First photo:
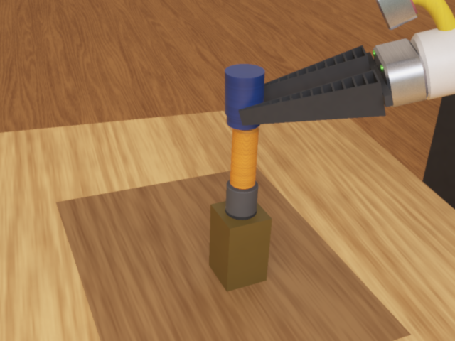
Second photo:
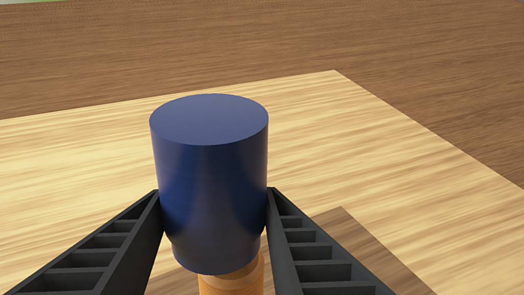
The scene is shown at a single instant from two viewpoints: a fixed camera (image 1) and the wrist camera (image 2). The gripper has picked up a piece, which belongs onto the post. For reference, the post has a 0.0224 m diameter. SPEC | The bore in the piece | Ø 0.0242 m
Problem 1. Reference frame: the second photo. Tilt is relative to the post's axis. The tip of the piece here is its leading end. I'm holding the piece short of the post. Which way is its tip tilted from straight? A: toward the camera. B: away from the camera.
A

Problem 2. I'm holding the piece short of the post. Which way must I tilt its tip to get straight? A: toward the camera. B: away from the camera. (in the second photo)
B

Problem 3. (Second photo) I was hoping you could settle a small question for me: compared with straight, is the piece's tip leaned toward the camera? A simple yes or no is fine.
Yes

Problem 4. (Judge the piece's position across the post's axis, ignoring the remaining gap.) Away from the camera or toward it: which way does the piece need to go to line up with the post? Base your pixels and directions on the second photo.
toward

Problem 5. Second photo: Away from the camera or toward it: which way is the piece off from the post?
away

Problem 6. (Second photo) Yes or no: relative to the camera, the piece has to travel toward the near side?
Yes

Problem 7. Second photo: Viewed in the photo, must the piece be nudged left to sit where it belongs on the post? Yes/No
No
